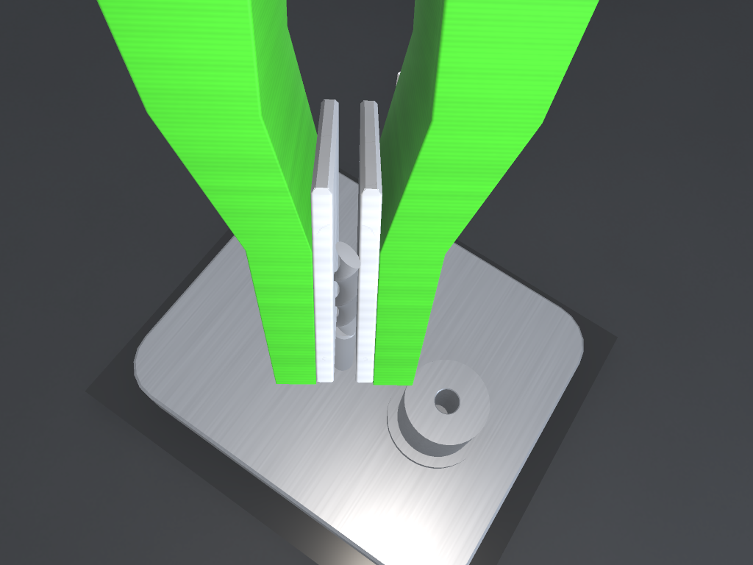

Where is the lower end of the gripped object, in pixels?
[342, 360]
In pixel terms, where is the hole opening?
[447, 401]
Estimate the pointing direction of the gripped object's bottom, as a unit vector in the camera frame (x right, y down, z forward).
[-0.06, 0.34, 0.94]
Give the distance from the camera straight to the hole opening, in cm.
11.9 cm
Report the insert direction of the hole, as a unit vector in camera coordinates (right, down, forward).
[-0.07, 0.40, 0.91]
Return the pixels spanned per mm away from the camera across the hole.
5.4
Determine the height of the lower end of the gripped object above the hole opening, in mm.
2.5 mm
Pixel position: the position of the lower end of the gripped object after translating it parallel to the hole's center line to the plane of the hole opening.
[342, 364]
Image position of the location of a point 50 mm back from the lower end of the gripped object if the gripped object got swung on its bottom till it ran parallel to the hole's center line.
[349, 227]
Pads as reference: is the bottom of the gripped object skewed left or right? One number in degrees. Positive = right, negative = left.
-1
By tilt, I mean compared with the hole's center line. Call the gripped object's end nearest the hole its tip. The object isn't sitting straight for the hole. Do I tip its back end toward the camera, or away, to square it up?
Away
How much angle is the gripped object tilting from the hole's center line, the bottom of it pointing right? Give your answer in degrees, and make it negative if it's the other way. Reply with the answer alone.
-1
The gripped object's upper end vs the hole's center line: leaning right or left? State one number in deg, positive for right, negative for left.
1
